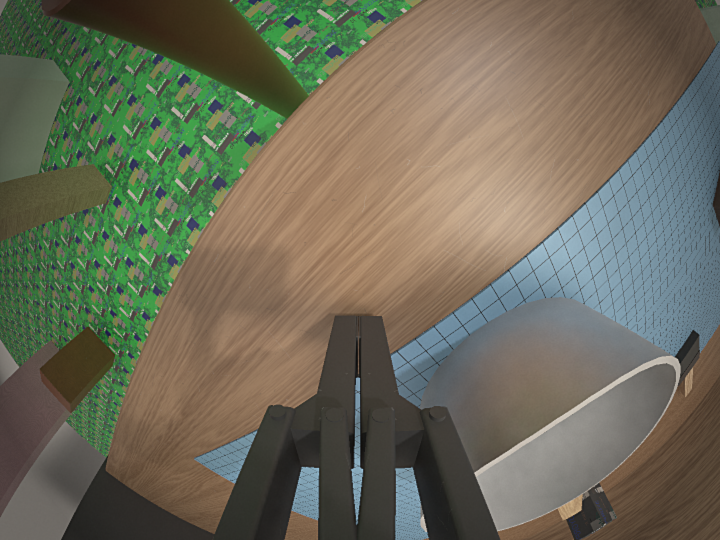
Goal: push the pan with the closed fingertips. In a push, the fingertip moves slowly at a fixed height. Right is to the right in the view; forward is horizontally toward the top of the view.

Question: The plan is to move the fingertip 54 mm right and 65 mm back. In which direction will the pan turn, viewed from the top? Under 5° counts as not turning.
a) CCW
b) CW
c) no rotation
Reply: a

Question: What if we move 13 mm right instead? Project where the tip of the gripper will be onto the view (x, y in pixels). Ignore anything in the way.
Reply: [386, 336]
